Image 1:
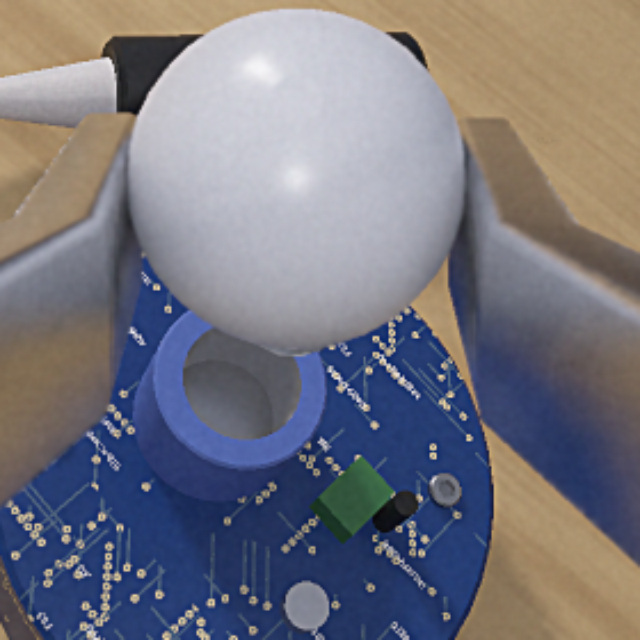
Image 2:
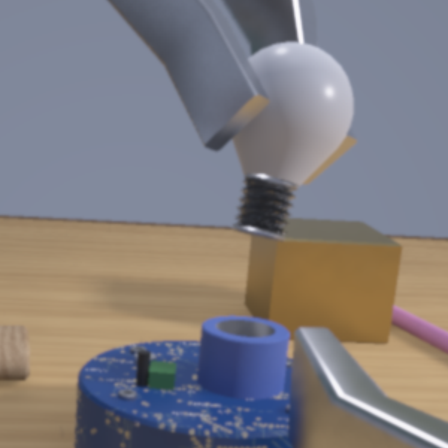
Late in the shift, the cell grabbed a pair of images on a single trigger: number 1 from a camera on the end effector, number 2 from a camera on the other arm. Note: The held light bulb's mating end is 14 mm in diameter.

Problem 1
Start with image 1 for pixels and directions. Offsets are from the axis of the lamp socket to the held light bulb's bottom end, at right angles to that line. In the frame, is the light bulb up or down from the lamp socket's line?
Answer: It's up from the line in the frame.

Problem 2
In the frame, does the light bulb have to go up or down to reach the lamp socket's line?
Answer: It has to go down in the frame.

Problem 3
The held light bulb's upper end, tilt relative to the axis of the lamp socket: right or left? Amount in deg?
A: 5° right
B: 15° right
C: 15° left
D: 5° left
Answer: C

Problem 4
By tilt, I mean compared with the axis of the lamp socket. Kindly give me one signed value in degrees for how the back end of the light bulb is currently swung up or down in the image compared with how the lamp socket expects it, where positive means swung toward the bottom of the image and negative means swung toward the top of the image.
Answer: +3°

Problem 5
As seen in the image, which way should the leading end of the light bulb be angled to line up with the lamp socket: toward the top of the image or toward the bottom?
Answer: bottom
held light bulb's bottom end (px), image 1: [294, 298]
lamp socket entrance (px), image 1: [242, 379]
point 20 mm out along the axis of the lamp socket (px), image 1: [284, 320]
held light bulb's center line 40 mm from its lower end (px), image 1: [296, 138]
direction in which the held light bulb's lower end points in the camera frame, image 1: [-0.01, 0.48, 0.88]
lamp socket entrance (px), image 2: [245, 328]
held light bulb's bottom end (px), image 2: [257, 235]
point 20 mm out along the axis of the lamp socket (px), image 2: [253, 251]
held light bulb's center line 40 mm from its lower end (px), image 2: [296, 76]
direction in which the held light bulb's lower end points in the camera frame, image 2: [-0.23, 0.97, 0.06]
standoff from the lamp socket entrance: 24.2 mm
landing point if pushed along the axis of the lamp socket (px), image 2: [248, 329]
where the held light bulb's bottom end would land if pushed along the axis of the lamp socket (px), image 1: [243, 372]
